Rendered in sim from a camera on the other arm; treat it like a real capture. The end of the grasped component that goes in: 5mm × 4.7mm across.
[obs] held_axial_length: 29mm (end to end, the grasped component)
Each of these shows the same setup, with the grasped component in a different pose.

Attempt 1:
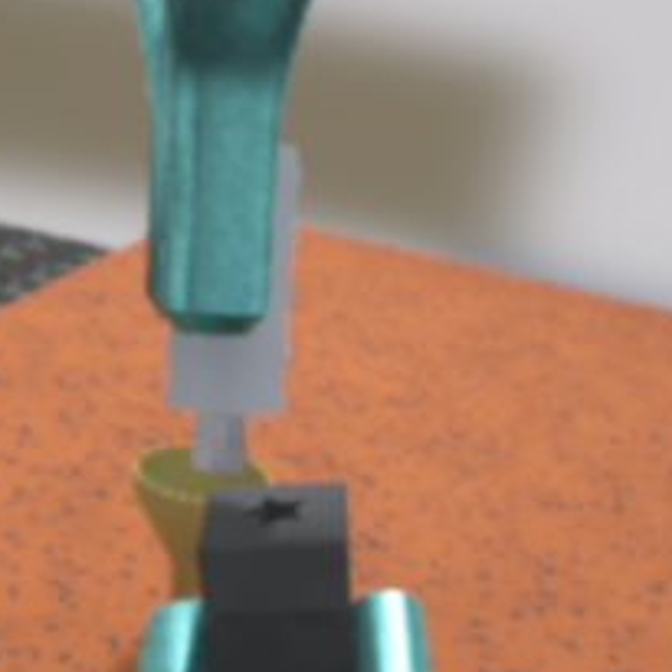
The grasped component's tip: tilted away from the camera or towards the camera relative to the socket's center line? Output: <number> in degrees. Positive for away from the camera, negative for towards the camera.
-10
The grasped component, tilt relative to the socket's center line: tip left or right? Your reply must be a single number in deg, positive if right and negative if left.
-8

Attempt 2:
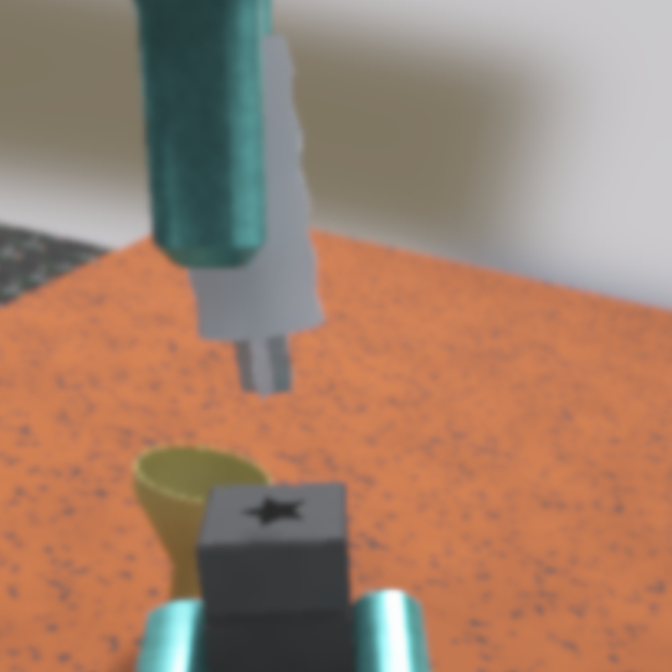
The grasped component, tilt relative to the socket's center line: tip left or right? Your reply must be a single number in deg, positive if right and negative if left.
4
